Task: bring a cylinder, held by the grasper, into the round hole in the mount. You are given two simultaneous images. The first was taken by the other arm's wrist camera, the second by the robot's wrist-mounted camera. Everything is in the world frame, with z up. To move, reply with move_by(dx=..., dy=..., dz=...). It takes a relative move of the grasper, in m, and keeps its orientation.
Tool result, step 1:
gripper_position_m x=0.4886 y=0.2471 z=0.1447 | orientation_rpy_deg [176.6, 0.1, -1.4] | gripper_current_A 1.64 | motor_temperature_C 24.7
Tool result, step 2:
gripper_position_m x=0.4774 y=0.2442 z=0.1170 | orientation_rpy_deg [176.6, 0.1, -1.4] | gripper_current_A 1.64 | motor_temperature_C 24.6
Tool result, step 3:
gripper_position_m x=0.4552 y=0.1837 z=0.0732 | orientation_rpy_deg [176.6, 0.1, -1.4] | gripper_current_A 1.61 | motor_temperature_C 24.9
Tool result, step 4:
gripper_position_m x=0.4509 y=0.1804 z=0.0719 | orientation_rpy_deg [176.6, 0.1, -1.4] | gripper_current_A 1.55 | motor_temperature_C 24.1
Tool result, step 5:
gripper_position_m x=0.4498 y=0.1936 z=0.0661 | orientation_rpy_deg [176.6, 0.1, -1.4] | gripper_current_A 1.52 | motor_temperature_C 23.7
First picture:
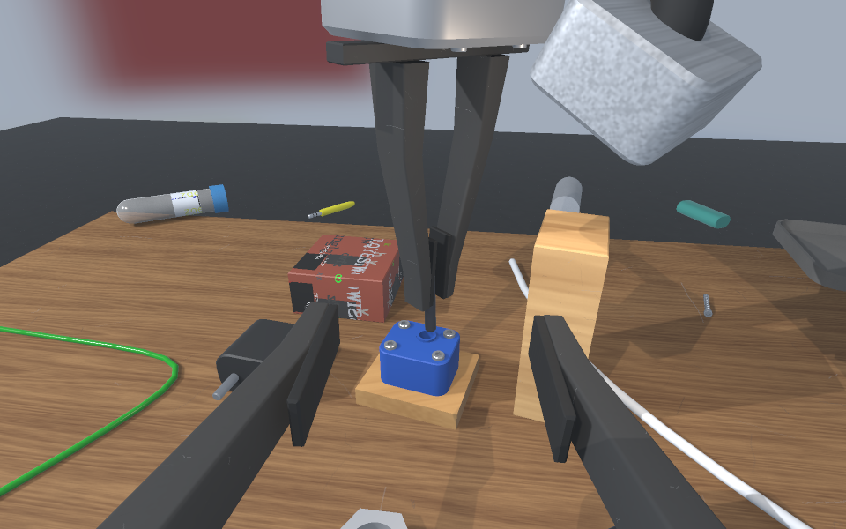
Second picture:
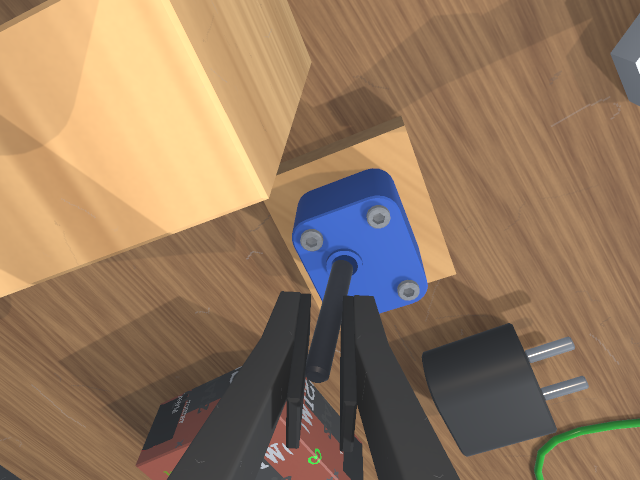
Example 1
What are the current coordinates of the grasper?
x=0.4498 y=0.1936 z=0.0661

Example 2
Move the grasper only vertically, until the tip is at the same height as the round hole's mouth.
move_by(dx=0.0000, dy=0.0000, dz=-0.0035)
